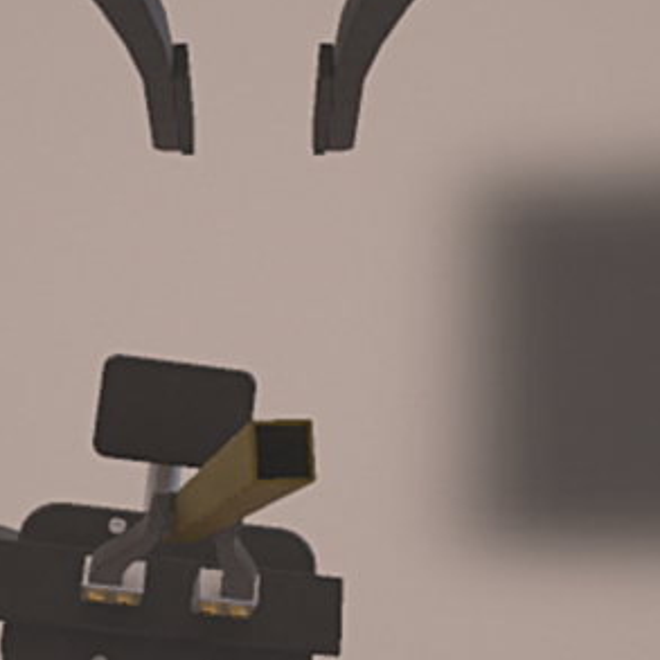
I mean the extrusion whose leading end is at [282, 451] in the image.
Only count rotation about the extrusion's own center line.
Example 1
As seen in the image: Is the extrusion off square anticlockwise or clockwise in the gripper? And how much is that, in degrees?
anticlockwise, 8.9°
